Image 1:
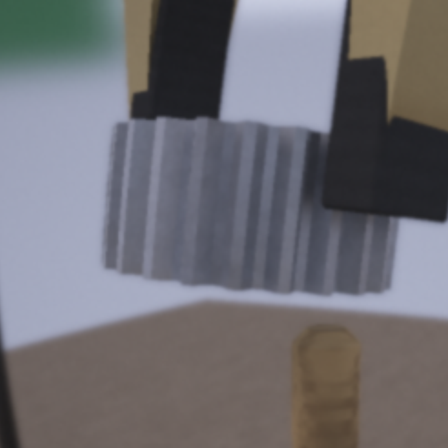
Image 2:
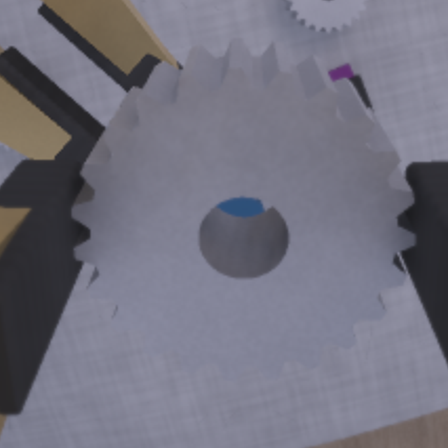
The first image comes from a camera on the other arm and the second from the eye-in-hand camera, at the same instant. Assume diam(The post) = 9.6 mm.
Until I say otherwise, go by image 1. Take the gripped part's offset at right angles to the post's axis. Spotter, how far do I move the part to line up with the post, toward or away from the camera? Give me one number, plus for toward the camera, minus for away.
+5.0 mm

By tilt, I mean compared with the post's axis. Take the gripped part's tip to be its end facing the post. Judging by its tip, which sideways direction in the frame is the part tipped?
Left

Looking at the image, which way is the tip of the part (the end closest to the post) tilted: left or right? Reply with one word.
left

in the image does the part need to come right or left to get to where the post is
right
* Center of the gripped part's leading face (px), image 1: (246, 272)
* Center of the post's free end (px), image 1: (326, 327)
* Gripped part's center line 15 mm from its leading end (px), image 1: (257, 166)
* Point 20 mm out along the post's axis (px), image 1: (328, 180)
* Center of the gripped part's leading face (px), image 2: (243, 182)
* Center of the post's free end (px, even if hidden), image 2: (168, 204)
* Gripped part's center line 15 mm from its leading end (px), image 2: (243, 225)
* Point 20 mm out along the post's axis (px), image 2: (163, 252)
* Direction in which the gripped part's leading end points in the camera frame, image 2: [-0.03, -0.22, 0.98]
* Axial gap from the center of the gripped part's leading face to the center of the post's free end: 7.1 mm
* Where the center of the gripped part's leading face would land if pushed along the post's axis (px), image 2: (240, 169)
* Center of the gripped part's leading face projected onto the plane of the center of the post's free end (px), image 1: (246, 321)

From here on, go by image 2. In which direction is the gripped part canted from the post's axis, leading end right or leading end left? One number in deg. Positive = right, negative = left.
+4
